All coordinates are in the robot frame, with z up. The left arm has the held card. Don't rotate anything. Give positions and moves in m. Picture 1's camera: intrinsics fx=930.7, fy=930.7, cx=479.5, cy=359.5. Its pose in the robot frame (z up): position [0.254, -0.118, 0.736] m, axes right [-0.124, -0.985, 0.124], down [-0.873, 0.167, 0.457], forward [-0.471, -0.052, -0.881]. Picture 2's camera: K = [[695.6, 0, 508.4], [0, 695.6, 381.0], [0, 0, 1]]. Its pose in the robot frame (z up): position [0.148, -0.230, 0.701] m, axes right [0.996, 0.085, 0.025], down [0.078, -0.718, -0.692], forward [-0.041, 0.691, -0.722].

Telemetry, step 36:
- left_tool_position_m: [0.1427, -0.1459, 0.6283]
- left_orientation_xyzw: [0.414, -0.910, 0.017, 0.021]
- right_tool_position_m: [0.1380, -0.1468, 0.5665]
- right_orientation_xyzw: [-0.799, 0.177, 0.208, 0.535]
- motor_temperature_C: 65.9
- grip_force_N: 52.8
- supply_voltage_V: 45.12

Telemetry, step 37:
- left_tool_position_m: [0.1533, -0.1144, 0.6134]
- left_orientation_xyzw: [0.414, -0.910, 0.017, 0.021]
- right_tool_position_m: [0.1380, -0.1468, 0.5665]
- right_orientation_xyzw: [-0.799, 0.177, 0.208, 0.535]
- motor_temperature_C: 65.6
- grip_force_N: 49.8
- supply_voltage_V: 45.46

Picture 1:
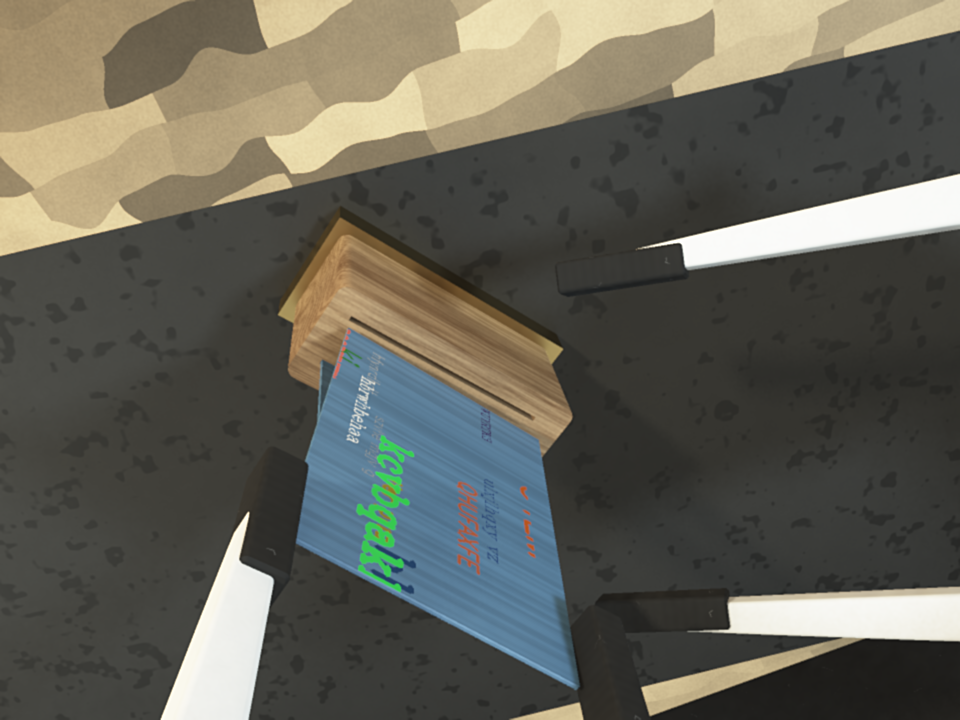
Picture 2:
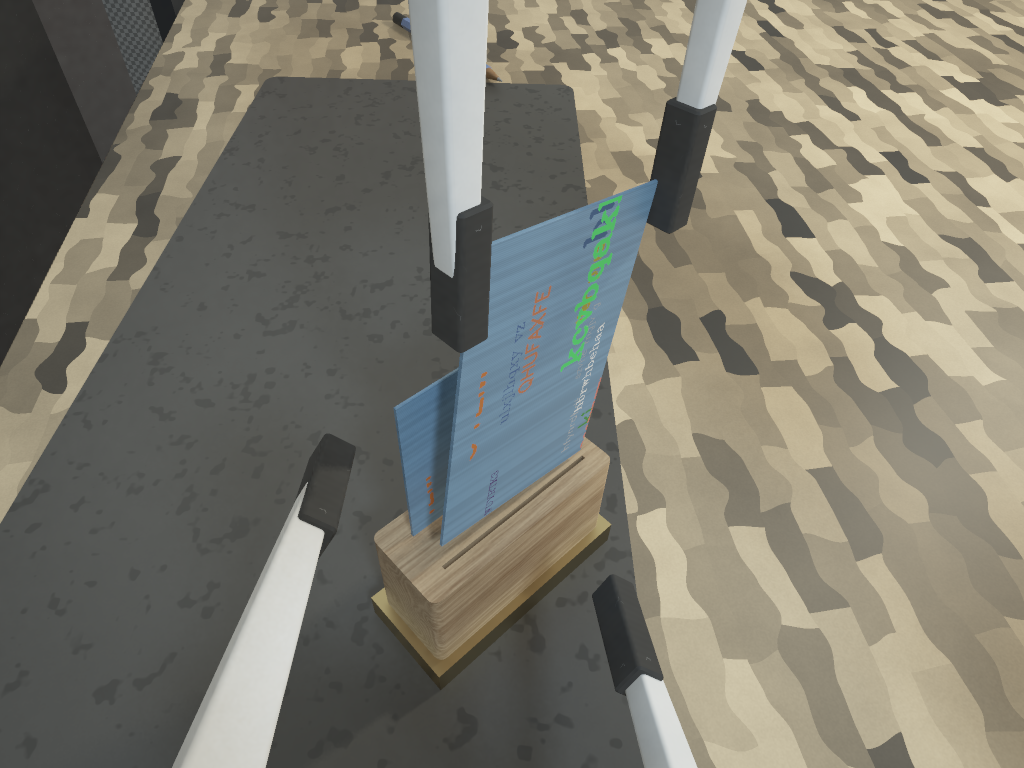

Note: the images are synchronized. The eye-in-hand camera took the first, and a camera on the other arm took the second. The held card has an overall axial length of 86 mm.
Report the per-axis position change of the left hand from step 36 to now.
[0.0106, 0.0315, -0.0149]

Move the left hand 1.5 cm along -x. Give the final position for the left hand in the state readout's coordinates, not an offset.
[0.1383, -0.1144, 0.6134]

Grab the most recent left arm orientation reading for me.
[0.414, -0.910, 0.017, 0.021]
